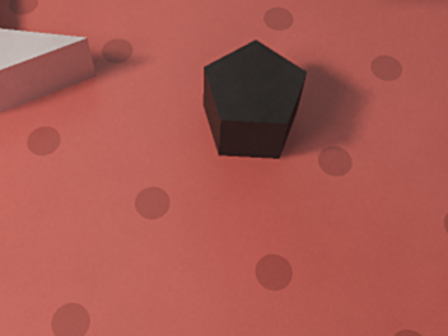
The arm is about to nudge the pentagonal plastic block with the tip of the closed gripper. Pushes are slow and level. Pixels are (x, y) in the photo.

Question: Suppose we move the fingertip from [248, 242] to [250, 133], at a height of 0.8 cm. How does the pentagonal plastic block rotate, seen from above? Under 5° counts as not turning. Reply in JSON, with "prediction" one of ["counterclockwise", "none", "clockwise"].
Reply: {"prediction": "none"}
